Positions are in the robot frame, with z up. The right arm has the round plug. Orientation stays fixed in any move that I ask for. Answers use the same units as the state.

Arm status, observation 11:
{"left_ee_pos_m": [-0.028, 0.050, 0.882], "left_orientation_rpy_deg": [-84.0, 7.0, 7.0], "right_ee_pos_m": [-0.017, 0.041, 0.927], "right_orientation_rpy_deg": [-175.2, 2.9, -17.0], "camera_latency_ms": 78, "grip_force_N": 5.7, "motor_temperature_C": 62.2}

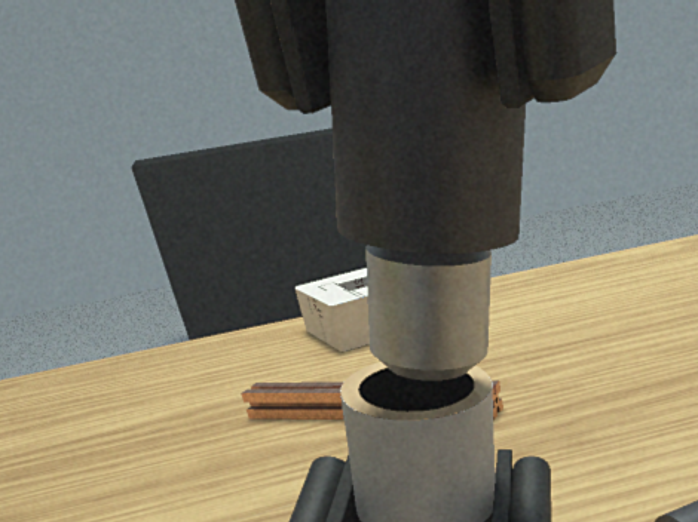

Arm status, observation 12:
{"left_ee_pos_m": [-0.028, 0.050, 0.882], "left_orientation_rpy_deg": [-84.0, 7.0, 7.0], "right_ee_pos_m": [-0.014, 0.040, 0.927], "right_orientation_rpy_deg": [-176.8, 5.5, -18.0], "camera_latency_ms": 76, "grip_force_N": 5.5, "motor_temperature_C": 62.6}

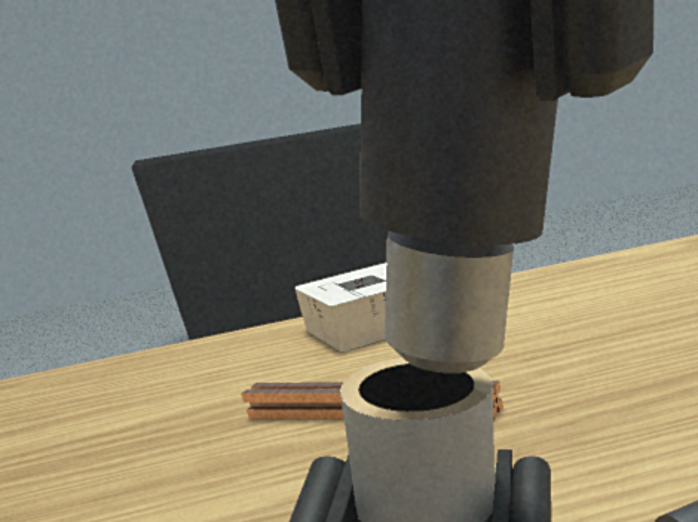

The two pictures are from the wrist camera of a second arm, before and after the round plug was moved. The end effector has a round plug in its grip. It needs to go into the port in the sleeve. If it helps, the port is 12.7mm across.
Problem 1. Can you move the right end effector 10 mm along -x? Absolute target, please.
[-0.024, 0.040, 0.927]
